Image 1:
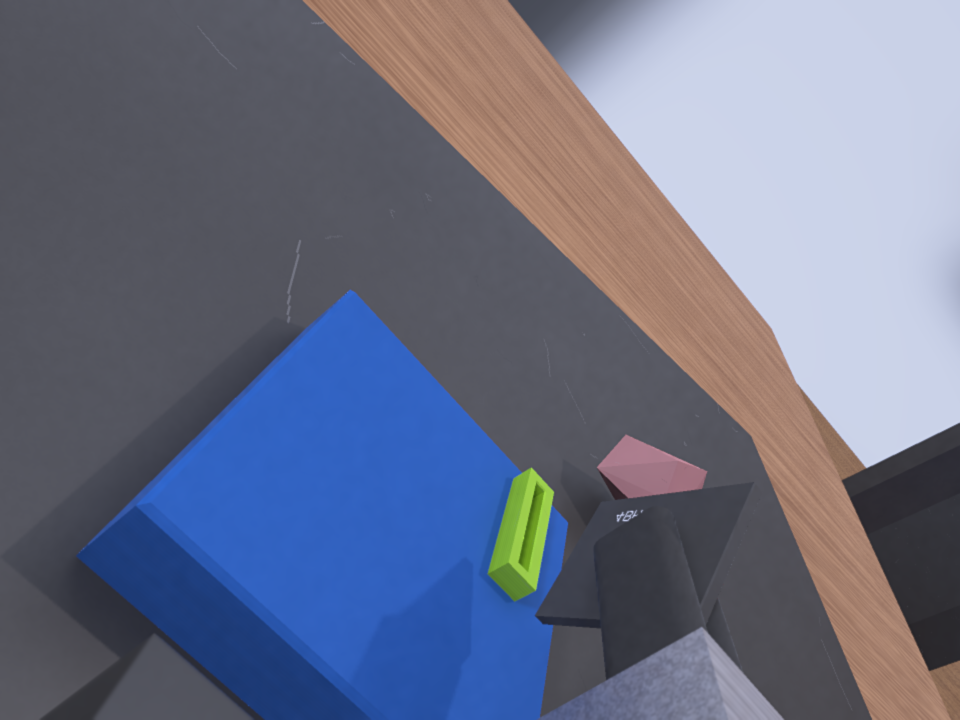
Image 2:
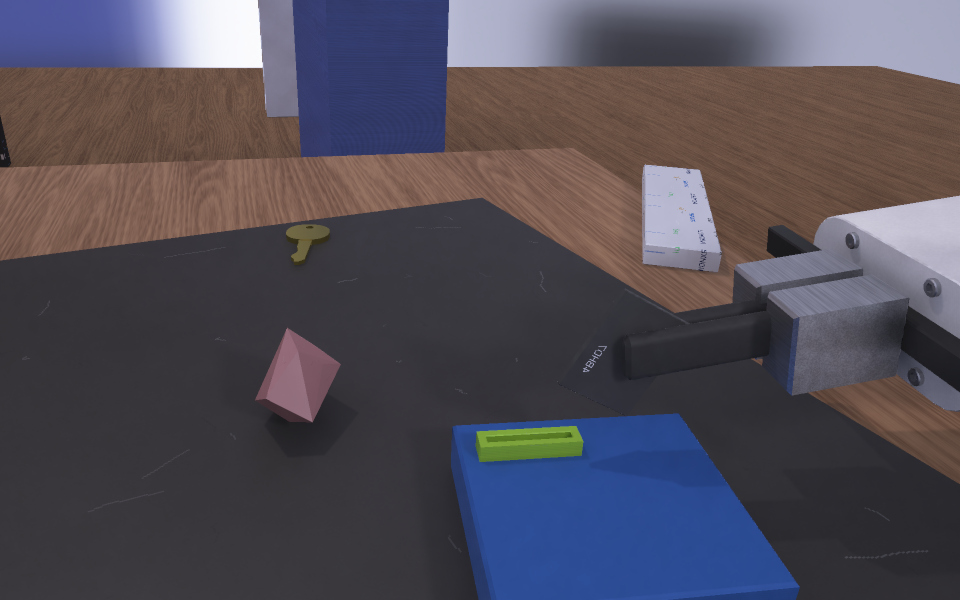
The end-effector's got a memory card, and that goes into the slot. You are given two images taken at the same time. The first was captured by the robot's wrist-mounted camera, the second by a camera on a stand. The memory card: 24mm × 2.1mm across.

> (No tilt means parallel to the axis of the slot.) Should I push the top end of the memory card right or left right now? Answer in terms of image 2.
Left
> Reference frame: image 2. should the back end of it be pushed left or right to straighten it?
left
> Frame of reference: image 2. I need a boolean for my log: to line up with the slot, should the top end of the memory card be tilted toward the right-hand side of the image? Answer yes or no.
no
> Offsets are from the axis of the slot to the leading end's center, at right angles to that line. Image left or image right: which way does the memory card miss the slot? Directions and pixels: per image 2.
Image right
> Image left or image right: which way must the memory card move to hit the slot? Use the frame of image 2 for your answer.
Image left
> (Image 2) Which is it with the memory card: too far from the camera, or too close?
Too far from the camera, 5.7 mm.
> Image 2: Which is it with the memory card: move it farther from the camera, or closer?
Move it closer to the camera, 5.7 mm.
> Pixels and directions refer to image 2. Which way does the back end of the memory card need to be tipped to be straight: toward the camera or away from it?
The back end needs to be tipped toward the camera.
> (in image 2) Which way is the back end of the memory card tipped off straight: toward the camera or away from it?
The back end is tipped away from the camera.
